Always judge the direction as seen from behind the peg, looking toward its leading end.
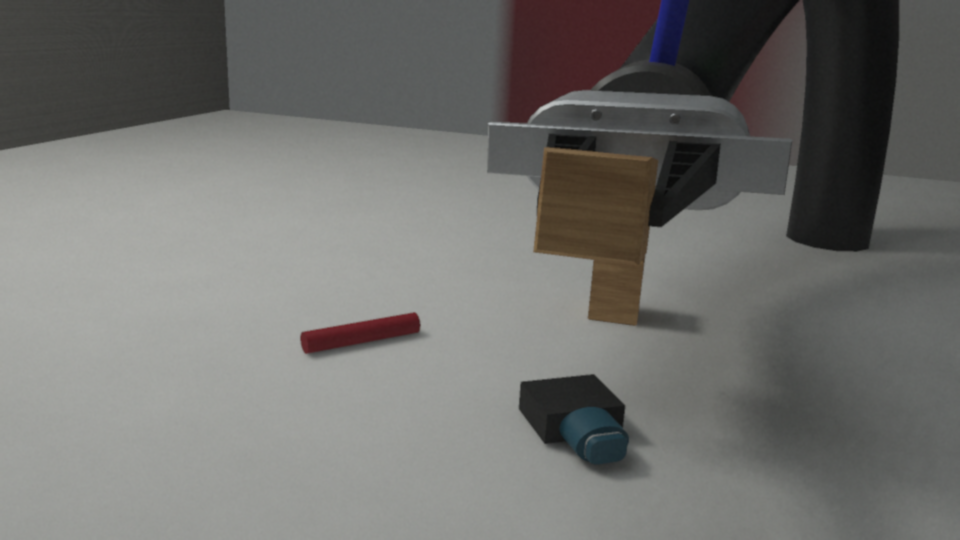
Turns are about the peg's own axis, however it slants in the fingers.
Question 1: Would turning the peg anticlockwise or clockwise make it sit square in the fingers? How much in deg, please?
1.5° clockwise
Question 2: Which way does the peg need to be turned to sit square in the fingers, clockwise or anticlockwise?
Clockwise
